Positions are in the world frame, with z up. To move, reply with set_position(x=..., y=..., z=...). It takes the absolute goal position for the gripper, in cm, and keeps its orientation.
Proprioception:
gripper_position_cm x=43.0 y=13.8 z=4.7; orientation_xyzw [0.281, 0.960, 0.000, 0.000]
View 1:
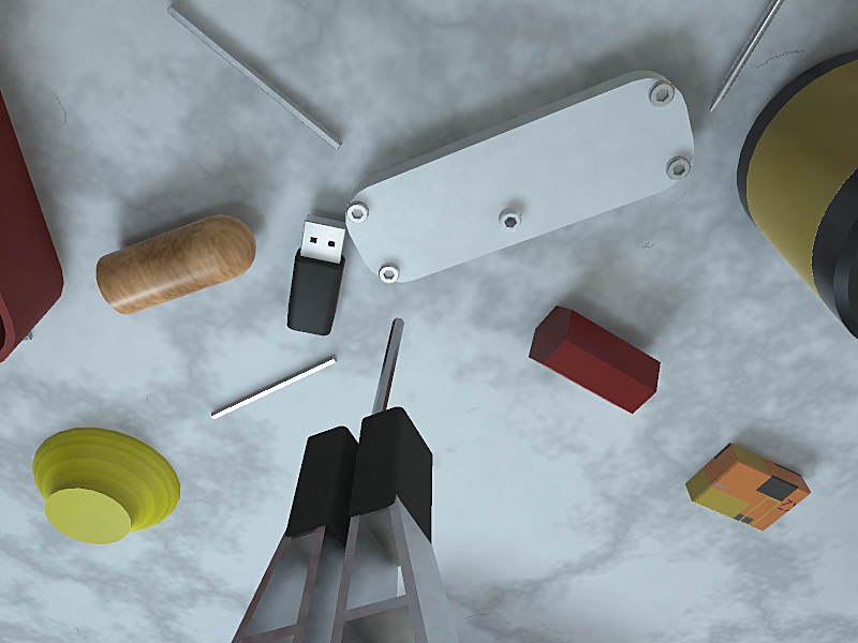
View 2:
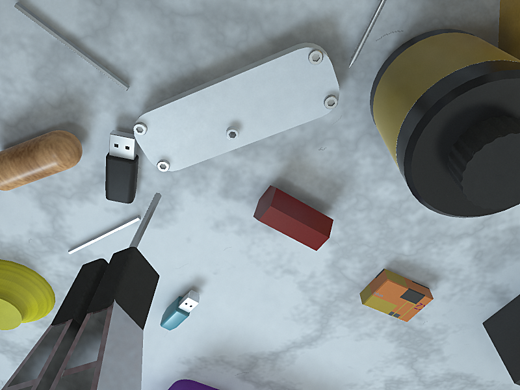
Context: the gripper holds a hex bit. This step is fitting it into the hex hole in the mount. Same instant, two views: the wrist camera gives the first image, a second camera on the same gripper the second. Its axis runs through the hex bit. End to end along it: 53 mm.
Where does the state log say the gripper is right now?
x=43.0 y=13.8 z=4.7

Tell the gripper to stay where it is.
set_position(x=43.0, y=13.8, z=4.7)

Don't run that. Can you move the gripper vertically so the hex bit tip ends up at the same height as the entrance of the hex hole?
set_position(x=43.0, y=13.8, z=1.9)

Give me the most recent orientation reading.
[0.281, 0.960, 0.000, 0.000]
